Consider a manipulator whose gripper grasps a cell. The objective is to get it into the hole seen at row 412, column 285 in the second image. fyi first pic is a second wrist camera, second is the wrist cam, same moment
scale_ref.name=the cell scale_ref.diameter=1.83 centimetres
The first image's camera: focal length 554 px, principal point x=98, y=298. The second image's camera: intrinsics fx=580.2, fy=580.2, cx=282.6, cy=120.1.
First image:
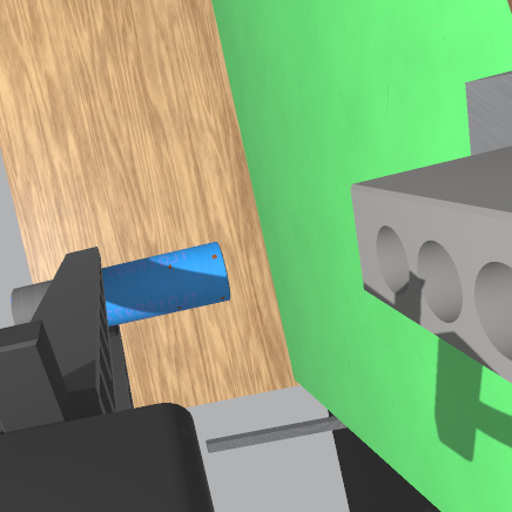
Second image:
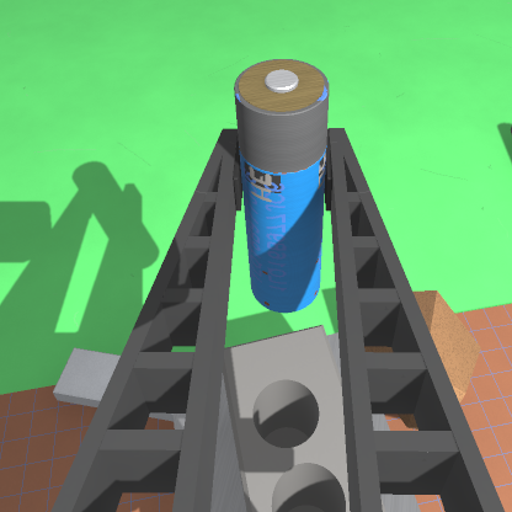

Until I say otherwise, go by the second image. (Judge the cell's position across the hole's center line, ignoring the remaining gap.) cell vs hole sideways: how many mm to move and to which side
1 mm, left
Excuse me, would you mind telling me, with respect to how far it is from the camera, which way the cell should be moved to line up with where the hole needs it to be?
Nearer the camera
